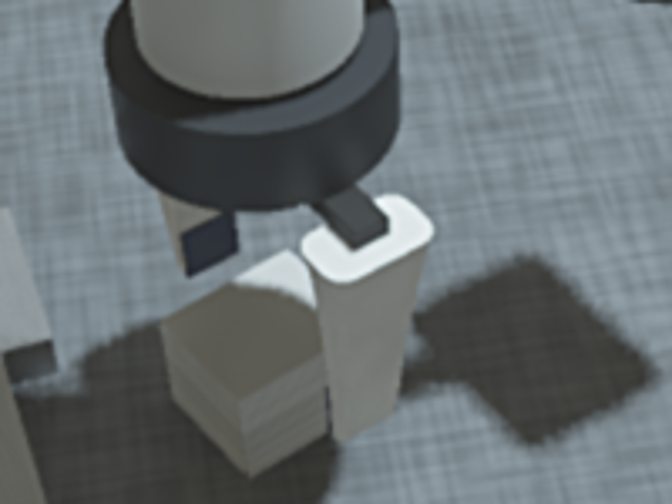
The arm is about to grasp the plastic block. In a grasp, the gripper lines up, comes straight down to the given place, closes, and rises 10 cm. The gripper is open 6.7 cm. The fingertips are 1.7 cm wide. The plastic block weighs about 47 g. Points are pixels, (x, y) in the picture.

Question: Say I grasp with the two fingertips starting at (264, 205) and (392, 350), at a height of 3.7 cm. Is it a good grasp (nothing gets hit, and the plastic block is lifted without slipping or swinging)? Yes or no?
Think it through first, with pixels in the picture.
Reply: Way in: clear.
Between the pads: nothing. They close 0.5 cm short of it.
Answer: No
